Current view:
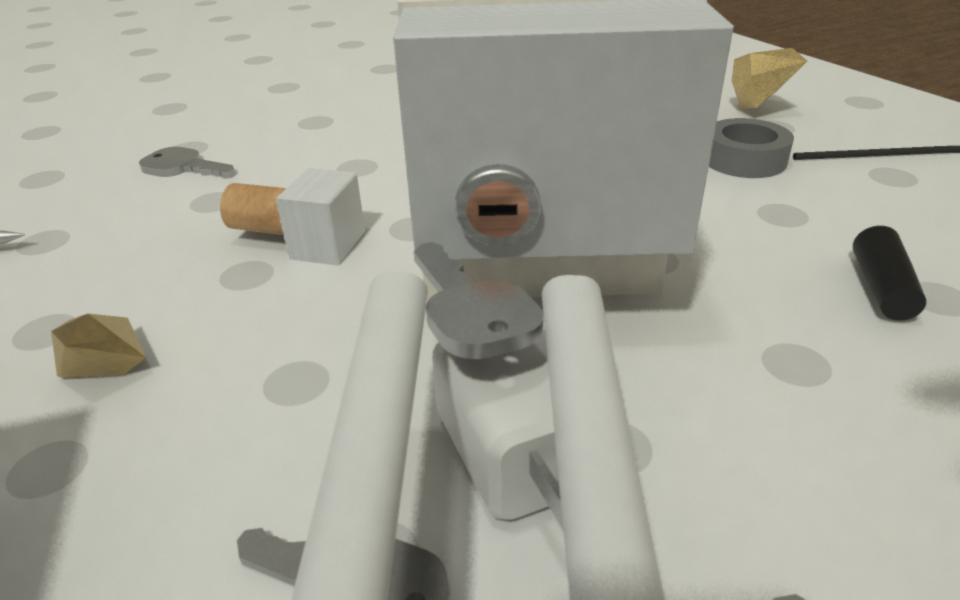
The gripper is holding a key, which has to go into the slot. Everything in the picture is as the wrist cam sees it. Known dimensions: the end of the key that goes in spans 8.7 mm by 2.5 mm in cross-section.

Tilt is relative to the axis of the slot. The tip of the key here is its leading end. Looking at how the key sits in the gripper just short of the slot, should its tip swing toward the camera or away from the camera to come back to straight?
Its tip should swing 5° toward the camera.

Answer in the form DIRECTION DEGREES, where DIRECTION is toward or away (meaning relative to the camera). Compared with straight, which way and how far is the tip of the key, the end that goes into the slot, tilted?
away 5

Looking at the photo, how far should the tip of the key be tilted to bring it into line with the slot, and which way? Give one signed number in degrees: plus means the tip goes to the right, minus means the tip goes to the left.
24°

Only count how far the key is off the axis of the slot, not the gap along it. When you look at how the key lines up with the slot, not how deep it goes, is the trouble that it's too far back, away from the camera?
Yes

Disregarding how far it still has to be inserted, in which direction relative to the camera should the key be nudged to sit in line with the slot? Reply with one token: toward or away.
toward

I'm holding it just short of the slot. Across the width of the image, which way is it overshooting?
To the left.
